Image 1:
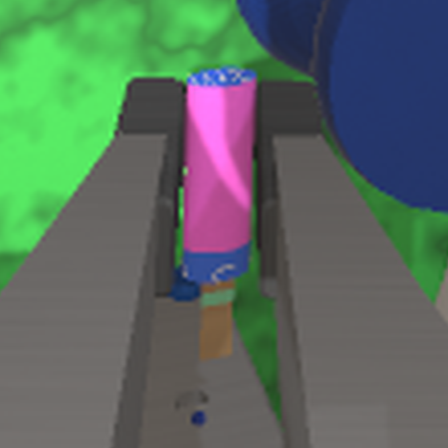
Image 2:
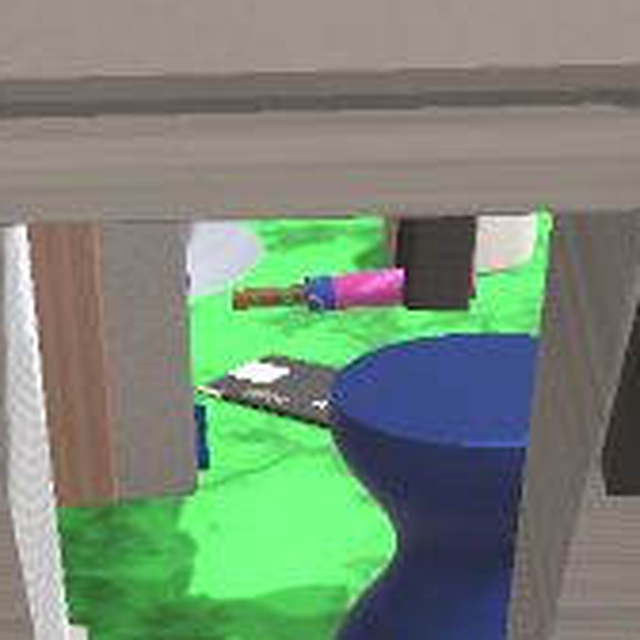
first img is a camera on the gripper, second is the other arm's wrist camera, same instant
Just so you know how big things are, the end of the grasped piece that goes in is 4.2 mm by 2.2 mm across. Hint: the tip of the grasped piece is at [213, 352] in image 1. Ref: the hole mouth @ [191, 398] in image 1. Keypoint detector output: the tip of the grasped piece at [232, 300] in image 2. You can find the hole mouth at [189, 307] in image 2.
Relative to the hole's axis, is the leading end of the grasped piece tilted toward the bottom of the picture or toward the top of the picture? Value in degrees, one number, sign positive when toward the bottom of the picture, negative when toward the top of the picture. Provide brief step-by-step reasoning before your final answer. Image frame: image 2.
Leading end at [232, 300]
30 mm back along its center line: [420, 285]
If it were straight, that would be at [419, 291]
The difference has a component of 5.7 px toward the top of the picture
At about 6.52 px/mm, that's 5.7 / 6.52 = 0.9 mm
Its tail end leans asin(0.9 / 30) = 2° that way, so its leading end points toward the bottom of the picture
Final answer: 2

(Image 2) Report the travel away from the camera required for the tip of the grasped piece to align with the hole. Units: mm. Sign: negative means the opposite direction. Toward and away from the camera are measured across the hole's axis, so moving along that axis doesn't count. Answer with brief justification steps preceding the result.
Image 2: leading end at [232, 300], hole at [189, 307]
Image 1: leading end at [213, 352], hole at [191, 398]
Let g be the gap along the axis, d the offset away from image 2's camera, and s the offset downward in image 2
s ≈ -0.6 mm
In image 2 it looks 7.0 mm out along the axis: 1.0 g = 7.0
In image 1 it looks 2.9 mm across the axis (right is positive): -1.0 d + 0.08 s = 2.9
Solving: g = 7.0 mm, d = -2.9 mm
Final answer: 2.9
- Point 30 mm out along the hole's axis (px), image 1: [191, 184]
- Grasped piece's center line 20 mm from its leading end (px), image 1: [217, 212]
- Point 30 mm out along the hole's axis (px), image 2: [374, 297]
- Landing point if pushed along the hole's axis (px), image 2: [188, 303]
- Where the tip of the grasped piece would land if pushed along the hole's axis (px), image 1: [213, 401]
